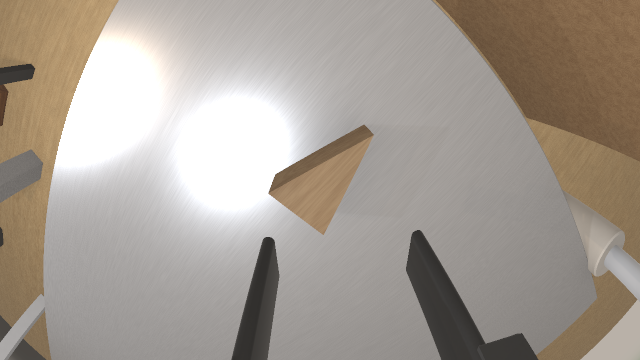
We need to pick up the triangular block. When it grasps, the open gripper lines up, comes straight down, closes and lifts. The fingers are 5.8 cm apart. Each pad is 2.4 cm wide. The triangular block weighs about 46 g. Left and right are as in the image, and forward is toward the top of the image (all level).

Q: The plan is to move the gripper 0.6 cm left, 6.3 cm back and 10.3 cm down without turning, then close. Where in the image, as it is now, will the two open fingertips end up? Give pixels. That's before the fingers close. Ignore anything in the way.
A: [289, 242] and [356, 240]

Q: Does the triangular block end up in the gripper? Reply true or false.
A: false

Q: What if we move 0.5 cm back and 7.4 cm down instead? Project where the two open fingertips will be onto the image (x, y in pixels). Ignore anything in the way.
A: [290, 196] and [375, 193]

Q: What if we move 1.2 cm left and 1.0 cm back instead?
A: [253, 274] and [379, 270]

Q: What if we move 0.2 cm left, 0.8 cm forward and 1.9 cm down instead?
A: [276, 219] and [395, 214]

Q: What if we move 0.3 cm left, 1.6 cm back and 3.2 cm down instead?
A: [280, 245] and [381, 241]

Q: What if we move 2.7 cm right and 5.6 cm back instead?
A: [335, 334] and [433, 323]

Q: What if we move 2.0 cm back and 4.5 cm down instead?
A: [288, 239] and [382, 235]

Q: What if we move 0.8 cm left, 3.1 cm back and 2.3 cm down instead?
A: [272, 275] and [374, 272]

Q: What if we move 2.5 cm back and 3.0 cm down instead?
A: [286, 260] and [386, 255]
